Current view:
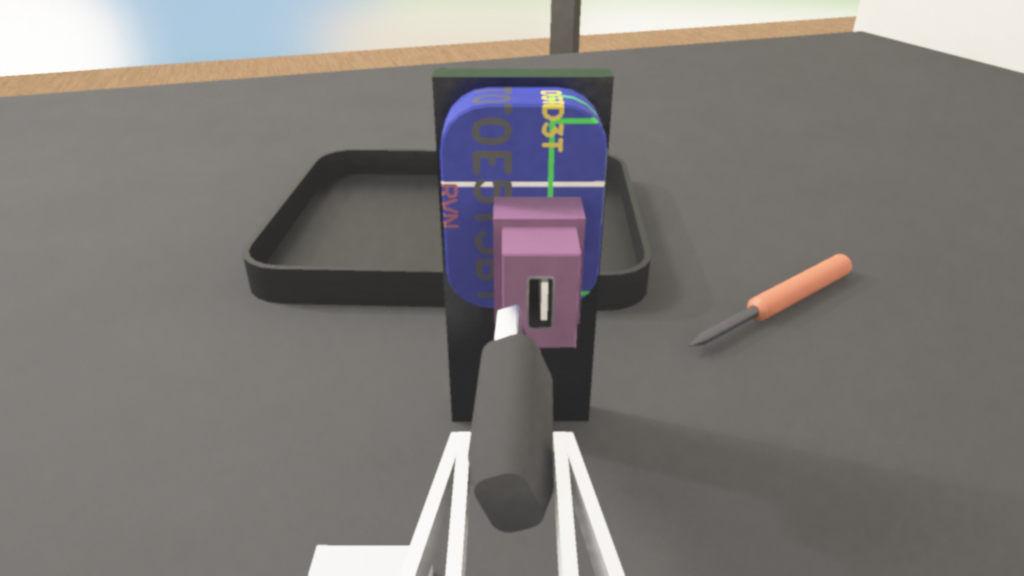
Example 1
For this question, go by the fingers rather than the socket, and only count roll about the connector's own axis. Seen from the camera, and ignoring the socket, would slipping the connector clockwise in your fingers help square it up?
Yes

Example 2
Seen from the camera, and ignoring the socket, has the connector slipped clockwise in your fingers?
No

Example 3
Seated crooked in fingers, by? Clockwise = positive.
-23°

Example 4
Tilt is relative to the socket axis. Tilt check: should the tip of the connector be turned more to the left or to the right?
left

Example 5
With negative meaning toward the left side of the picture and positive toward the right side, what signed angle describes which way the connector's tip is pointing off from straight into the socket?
+3°

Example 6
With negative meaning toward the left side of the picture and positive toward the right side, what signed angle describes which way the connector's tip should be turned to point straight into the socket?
-3°

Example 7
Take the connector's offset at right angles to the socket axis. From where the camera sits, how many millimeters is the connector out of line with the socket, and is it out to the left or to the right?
4.6 mm, to the left

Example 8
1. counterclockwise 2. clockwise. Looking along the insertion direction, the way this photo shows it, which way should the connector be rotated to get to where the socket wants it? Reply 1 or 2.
2

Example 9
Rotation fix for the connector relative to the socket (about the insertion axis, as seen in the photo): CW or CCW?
CW

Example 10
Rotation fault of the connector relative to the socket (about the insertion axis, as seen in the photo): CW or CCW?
CCW

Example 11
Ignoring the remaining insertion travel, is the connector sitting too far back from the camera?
No.

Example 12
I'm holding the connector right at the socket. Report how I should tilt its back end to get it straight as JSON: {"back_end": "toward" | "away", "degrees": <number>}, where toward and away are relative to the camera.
{"back_end": "away", "degrees": 2}
